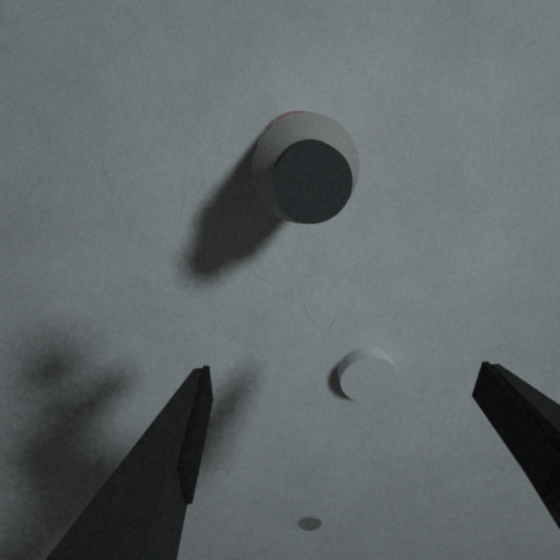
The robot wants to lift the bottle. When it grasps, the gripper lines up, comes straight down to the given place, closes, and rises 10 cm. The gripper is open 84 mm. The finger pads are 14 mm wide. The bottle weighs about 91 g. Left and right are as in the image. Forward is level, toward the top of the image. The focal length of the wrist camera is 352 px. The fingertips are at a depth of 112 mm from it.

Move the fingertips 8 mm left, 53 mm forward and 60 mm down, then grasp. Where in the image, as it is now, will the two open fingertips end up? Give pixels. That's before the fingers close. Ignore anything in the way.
(204, 177) and (412, 175)

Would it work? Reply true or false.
true
